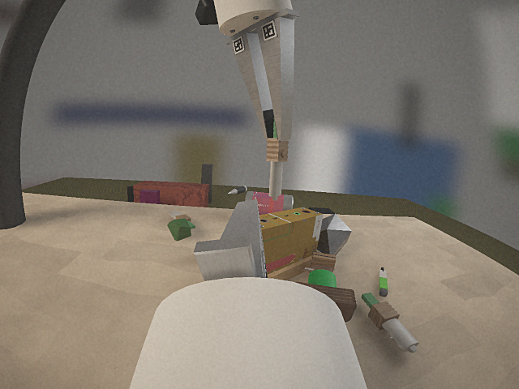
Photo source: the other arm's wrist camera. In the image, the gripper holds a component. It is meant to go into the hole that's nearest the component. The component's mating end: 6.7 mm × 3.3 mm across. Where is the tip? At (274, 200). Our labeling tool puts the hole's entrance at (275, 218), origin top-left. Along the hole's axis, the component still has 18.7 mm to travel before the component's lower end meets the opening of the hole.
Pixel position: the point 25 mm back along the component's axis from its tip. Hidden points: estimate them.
(276, 175)
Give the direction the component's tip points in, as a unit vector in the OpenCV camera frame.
[-0.04, 0.98, 0.19]
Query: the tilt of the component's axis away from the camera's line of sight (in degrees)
79
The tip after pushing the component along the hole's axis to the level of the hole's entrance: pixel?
(272, 218)
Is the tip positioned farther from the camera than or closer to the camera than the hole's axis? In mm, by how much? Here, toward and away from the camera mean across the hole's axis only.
Hard to tell from this view: probably between 7.0 mm closer and 7.0 mm farther. A closer look or another angle would help.
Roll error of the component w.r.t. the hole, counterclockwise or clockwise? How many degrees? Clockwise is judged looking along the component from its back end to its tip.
Hard to tell from this view: somewhere between 5° clockwise and 64° counterclockwise. A closer look or another angle would help.
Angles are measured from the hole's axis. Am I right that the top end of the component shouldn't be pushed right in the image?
No
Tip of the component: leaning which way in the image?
Right
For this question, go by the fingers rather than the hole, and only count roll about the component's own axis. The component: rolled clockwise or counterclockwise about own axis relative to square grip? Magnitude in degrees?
Hard to tell from this view: somewhere between 36° clockwise and 34° counterclockwise. I'd look again from closer, or from another side.
